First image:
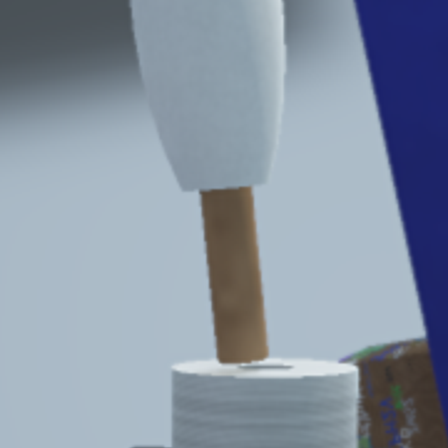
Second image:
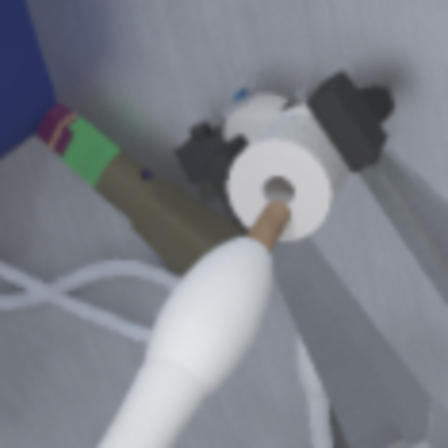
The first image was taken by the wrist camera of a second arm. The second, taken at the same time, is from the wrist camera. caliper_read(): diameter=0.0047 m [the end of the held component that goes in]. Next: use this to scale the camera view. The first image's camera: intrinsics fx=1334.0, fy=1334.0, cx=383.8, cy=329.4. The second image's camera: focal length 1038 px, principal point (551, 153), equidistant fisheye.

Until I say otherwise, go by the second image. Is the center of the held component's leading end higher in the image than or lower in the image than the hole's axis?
lower

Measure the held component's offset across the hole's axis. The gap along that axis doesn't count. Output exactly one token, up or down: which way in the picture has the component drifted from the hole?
down

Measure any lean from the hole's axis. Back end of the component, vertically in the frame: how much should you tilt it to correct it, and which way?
6°, up

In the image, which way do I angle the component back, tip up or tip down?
Tip down

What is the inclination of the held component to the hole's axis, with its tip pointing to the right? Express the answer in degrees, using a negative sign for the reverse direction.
3

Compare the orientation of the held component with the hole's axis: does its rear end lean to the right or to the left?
left
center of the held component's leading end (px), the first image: (243, 360)
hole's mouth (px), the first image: (265, 367)
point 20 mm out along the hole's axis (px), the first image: (267, 151)
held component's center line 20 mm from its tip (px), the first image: (220, 139)
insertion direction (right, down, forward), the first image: [-0.01, 1.00, 0.07]
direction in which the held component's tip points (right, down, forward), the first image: [0.09, 0.99, 0.14]
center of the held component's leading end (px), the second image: (278, 212)
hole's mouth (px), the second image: (278, 191)
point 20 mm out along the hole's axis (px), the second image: (244, 238)
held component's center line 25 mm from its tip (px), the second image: (227, 293)
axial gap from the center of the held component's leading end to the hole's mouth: 0.9 mm
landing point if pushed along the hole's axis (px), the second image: (279, 210)
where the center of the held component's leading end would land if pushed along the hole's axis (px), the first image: (243, 370)

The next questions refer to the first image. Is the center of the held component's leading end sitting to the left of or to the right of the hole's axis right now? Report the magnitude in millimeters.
2.0 mm left
